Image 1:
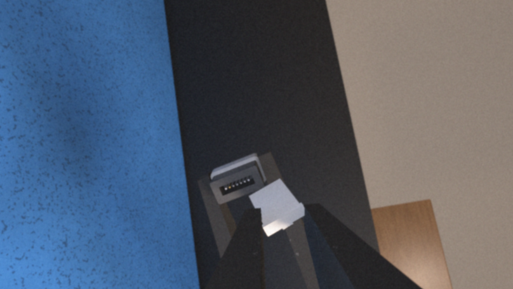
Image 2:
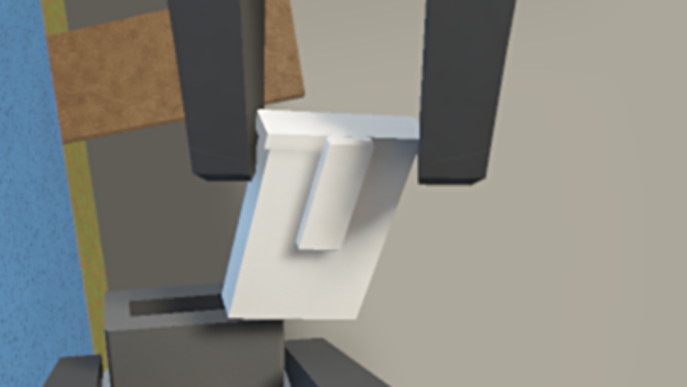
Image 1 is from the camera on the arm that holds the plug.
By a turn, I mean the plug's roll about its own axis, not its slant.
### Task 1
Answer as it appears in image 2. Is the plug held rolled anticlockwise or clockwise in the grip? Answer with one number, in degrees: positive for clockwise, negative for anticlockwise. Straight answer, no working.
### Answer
-21

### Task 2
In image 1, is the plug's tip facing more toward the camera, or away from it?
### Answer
away

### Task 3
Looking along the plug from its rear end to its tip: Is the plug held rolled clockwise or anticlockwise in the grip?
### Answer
anticlockwise
